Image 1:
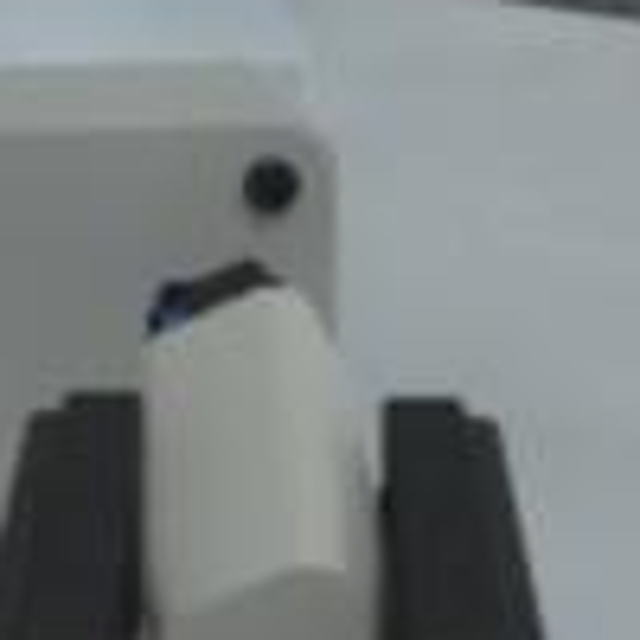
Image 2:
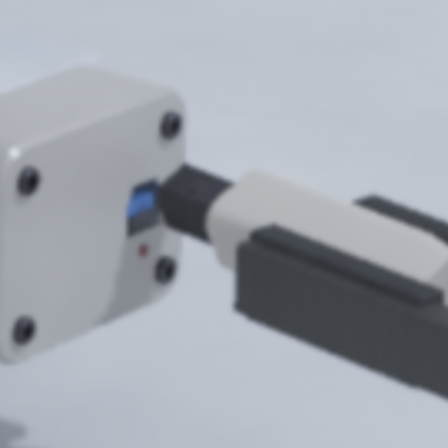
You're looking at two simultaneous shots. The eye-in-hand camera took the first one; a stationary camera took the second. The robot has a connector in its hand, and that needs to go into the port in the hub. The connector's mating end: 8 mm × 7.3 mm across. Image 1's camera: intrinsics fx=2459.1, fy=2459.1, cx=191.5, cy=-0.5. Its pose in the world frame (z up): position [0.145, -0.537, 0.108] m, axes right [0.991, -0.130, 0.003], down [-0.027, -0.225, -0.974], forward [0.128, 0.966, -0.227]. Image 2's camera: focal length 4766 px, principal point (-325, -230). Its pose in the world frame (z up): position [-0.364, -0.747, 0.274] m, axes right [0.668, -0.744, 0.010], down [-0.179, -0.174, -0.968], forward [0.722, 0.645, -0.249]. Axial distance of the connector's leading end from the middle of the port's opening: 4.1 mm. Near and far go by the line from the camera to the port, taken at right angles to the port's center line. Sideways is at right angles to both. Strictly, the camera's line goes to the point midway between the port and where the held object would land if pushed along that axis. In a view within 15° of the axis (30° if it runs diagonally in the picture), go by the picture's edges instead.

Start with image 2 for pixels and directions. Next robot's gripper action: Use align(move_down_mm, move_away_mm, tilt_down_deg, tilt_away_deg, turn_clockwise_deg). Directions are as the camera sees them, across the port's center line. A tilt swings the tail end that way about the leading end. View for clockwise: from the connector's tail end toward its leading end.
align(3.4, -0.9, -5, 5, 26)
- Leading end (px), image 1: (237, 311)
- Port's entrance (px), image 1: (201, 327)
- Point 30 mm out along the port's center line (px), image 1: (264, 494)
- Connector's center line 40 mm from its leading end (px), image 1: (266, 582)
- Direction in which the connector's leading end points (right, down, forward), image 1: [-0.02, -0.27, 0.96]
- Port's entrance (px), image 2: (144, 206)
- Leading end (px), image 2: (176, 191)
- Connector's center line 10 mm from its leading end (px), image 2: (228, 212)
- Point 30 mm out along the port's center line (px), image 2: (316, 256)
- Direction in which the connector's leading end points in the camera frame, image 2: [-0.67, -0.24, 0.71]
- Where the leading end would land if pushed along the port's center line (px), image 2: (153, 185)
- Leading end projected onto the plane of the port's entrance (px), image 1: (229, 292)
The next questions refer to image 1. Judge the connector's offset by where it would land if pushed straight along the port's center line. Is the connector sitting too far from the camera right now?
No
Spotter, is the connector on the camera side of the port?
Yes
